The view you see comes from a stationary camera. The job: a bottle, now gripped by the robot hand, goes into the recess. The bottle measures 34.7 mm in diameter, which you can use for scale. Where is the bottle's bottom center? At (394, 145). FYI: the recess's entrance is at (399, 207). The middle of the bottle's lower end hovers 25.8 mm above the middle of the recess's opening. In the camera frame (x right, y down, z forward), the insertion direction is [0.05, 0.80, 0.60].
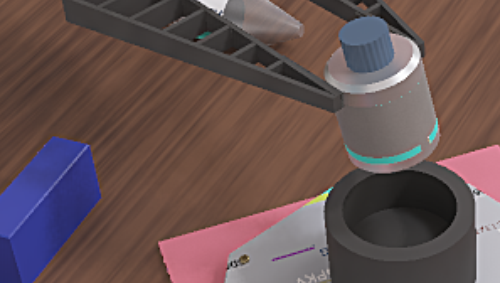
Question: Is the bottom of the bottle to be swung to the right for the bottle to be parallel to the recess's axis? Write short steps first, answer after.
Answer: Bottom at (394, 145)
50 mm back along its center line: (364, 35)
If it were straight, that would be at (388, 34)
The difference has a component of 24.1 px to the left
At about 2.89 px/mm, that's 24.1 / 2.89 = 8.3 mm
Its top leans asin(8.3 / 50) = 10° that way, so its bottom points to the right
Final answer: No
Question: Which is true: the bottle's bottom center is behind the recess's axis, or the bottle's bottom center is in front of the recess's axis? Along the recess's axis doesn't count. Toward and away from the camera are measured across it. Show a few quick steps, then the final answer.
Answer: Bottom at (394, 145), recess at (399, 207)
Gap along the axis ≈ 25.8 mm
Pushed straight in, it lands at (397, 198)
Its miss has a component of 9.5 px away from the viewer
Scale that way ≈ 1.8 px/mm
Offset = 9.5 / 1.8 = 5.3 mm
Final answer: Behind
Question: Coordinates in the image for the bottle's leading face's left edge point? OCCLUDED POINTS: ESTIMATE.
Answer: (354, 153)
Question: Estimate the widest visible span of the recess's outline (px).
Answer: 115
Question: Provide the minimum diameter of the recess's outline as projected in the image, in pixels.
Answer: 78
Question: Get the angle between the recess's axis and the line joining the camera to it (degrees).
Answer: 48
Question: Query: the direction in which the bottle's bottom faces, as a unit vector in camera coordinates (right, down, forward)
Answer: [0.22, 0.79, 0.57]
